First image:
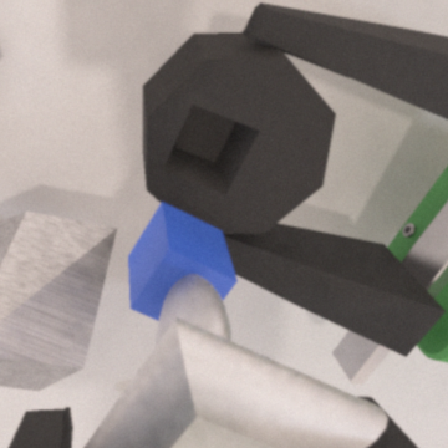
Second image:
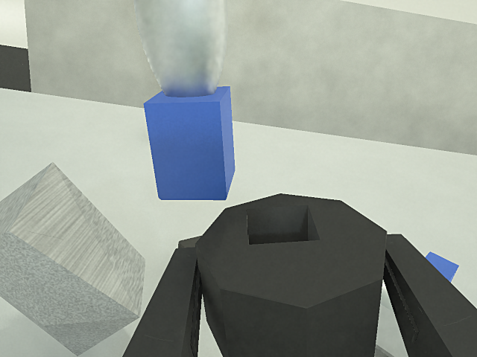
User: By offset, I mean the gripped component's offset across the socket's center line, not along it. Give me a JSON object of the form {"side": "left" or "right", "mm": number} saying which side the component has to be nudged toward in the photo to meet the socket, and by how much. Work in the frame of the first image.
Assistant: {"side": "right", "mm": 13}

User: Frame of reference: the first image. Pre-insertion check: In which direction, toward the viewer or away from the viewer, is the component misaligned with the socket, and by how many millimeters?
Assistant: Away from the viewer, 15 mm

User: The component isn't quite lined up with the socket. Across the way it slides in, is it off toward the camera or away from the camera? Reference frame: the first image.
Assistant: away

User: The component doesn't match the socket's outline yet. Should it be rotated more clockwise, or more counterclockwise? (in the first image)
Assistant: It should be rotated more counterclockwise.

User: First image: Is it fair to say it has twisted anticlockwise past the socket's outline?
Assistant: No
